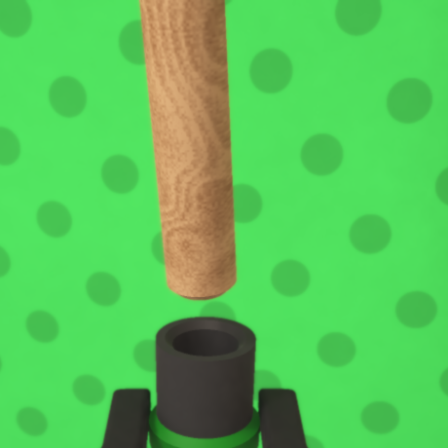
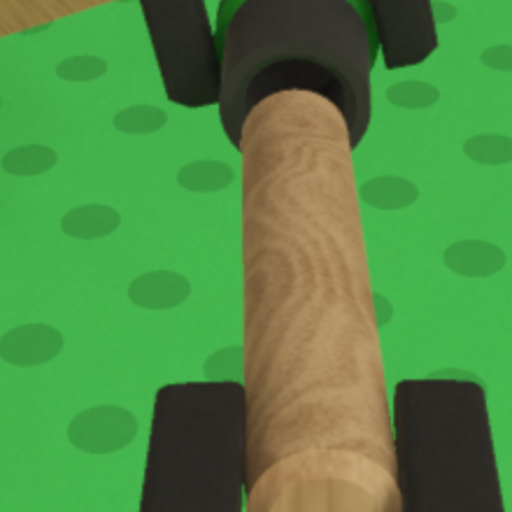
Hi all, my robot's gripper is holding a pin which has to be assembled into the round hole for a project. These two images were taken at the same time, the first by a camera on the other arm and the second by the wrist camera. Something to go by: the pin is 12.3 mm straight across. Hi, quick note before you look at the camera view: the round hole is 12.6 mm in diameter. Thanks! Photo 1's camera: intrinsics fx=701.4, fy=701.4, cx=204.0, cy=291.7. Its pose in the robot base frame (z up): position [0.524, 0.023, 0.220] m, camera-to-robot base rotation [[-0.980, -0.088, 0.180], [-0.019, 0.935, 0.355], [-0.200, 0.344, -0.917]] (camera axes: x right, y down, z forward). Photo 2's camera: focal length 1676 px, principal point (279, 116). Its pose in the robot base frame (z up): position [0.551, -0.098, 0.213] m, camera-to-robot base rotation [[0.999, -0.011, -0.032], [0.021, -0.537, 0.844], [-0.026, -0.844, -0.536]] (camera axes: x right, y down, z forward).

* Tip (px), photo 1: (202, 287)
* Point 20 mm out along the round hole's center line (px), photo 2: (292, 198)
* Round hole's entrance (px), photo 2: (295, 108)
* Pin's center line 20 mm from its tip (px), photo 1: (194, 179)
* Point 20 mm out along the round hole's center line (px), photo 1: (207, 234)
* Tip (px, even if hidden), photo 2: (294, 133)

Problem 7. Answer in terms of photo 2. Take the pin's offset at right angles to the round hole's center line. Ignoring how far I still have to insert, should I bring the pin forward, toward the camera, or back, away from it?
I should bring it back.

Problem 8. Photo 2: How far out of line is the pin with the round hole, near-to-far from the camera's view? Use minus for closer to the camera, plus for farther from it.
-3.2 mm
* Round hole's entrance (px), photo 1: (205, 337)
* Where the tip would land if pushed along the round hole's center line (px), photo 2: (295, 85)
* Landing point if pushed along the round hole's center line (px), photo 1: (201, 344)
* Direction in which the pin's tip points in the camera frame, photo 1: [0.06, 0.88, 0.48]

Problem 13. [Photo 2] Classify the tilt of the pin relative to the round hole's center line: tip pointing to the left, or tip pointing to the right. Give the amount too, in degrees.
3 deg left

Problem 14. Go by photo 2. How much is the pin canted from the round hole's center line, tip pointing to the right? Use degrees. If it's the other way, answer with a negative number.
-3
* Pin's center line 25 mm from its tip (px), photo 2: (302, 234)

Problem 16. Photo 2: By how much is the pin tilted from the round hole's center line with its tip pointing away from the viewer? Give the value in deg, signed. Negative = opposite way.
7

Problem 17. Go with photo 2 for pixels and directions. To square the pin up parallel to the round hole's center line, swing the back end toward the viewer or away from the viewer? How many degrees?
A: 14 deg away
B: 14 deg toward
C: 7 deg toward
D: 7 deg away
D
